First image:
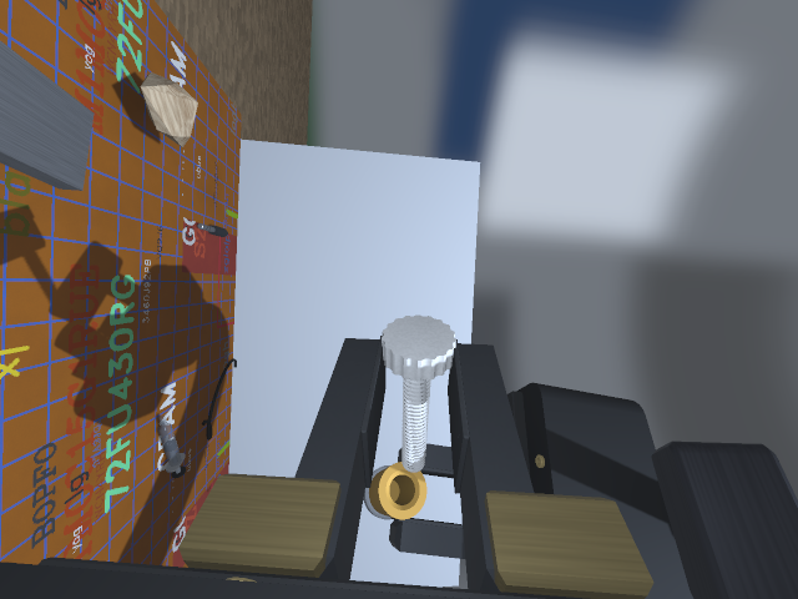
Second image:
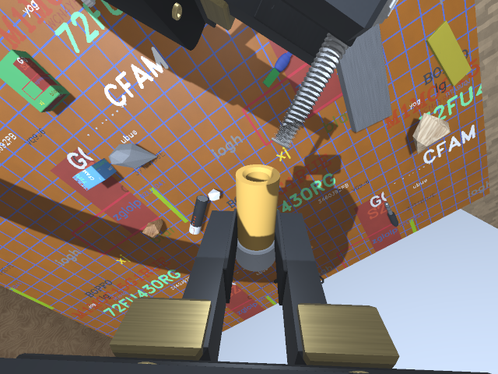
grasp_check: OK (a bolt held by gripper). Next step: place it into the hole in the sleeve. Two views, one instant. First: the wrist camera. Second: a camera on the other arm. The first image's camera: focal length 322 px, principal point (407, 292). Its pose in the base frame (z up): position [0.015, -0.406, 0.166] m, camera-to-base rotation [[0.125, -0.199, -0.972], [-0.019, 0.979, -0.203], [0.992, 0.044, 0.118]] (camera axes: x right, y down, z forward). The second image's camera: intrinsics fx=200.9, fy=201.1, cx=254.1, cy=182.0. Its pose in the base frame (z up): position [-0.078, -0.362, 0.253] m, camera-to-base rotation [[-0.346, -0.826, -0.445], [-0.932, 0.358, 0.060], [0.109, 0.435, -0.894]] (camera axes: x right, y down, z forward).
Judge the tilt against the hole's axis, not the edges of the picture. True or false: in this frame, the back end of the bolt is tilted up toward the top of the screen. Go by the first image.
True

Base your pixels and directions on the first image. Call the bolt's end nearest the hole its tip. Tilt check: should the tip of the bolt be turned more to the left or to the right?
left

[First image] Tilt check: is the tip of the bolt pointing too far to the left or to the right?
right

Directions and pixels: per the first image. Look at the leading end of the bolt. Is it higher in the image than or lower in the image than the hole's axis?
Higher

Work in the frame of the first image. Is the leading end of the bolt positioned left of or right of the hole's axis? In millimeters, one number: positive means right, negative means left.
1

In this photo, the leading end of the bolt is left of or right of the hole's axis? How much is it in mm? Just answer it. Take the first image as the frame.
Right, 1 mm
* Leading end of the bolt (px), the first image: (413, 461)
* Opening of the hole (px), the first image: (403, 489)
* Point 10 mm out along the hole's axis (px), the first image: (408, 488)
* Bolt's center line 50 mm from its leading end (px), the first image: (418, 346)
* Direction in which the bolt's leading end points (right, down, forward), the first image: [-0.02, 0.87, 0.49]
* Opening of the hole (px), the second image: (257, 173)
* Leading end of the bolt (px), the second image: (280, 144)
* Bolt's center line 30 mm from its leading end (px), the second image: (326, 61)
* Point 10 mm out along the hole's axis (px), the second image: (258, 150)
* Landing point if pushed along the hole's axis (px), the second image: (277, 174)
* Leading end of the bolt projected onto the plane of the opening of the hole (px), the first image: (406, 465)
